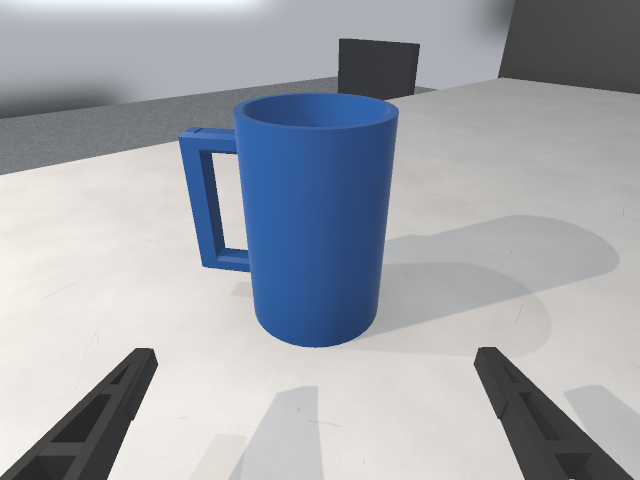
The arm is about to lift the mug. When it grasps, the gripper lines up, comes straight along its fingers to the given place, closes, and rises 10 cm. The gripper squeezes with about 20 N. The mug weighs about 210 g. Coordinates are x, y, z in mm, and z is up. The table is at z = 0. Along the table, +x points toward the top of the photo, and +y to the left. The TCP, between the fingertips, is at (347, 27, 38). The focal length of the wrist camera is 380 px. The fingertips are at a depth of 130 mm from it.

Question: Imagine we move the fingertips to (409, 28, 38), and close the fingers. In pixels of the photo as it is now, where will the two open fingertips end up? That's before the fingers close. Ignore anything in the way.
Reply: (200, 255) and (427, 255)

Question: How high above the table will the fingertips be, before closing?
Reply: 38 mm

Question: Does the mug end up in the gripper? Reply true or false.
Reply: true

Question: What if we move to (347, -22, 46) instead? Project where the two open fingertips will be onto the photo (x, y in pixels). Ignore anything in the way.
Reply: (299, 339) and (627, 338)

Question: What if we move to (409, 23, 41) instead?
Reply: (211, 250) and (439, 250)
